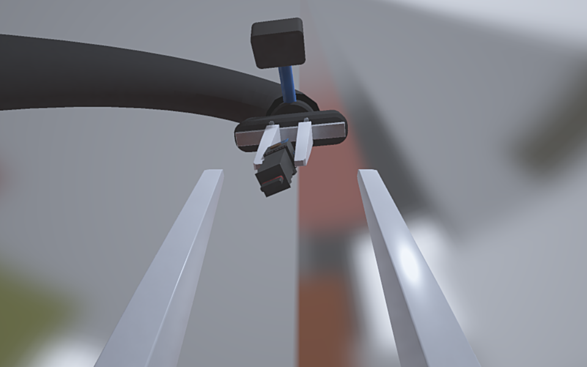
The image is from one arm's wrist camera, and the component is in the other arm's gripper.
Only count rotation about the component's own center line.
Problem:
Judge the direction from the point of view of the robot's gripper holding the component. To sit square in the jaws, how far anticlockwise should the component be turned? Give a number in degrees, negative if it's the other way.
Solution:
18
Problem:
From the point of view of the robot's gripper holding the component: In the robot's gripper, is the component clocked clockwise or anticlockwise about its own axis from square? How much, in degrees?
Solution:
clockwise, 18°
